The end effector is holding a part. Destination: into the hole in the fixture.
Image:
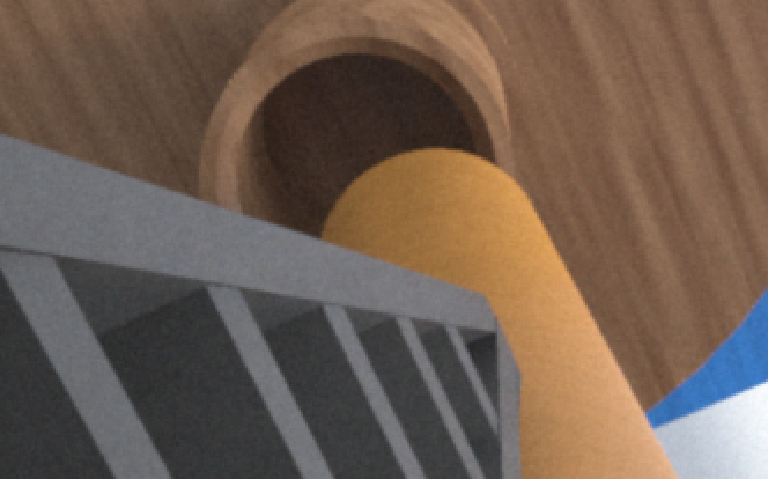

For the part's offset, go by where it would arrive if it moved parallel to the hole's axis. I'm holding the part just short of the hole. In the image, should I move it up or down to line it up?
up

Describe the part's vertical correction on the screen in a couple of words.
Move it up

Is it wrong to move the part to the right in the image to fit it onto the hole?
Yes

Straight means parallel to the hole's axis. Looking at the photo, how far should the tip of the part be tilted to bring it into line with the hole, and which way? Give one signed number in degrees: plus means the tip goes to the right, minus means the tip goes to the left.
5°

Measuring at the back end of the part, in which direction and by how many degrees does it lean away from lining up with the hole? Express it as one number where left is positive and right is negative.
-5°

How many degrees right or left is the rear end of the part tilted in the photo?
5° right.
